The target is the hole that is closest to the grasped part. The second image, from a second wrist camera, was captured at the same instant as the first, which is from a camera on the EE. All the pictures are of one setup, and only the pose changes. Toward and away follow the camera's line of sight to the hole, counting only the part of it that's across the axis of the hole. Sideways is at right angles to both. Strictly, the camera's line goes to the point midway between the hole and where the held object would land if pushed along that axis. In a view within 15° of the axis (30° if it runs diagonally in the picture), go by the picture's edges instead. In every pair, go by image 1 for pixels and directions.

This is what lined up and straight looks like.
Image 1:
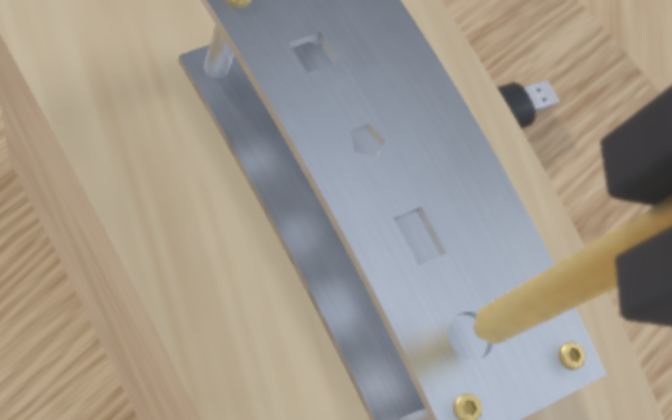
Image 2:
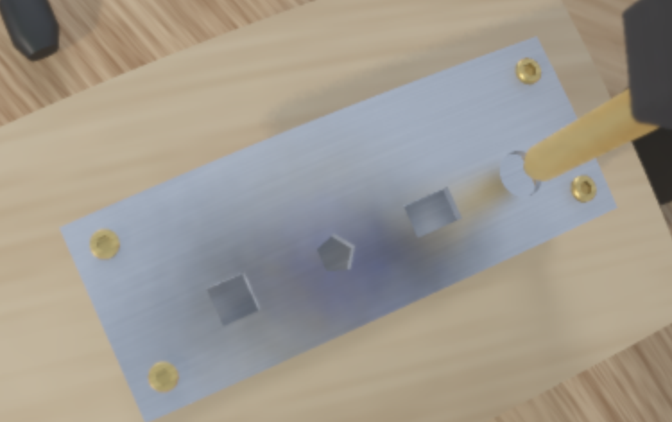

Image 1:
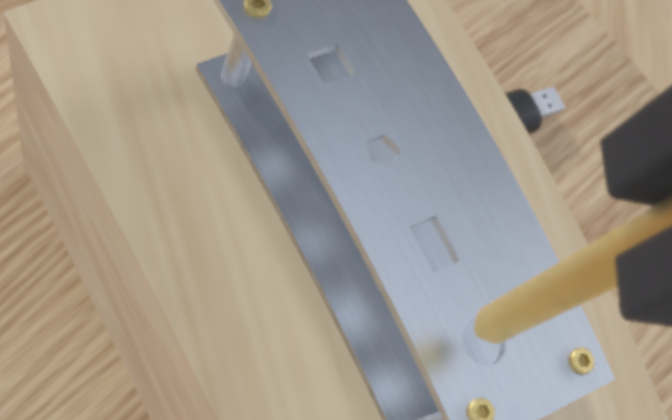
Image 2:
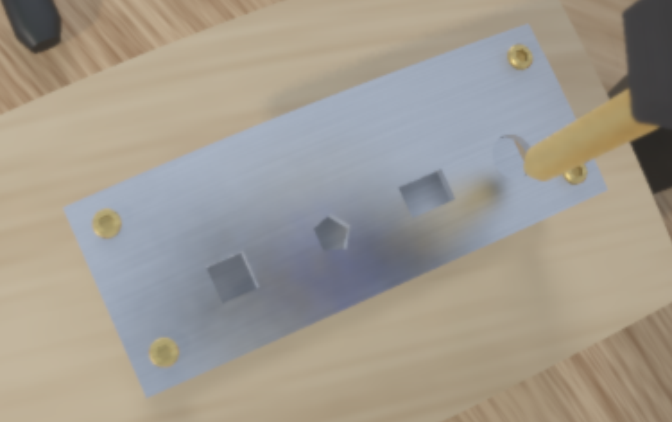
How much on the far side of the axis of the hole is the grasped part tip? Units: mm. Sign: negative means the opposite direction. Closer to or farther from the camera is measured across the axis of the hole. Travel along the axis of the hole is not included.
-3

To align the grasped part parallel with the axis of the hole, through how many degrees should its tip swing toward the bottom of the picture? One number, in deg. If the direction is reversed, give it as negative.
0.0

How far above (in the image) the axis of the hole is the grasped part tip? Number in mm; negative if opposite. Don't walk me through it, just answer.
2

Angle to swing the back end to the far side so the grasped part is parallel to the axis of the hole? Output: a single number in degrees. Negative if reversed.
0.0
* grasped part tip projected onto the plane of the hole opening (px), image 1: (463, 339)
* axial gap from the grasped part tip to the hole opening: 8 mm
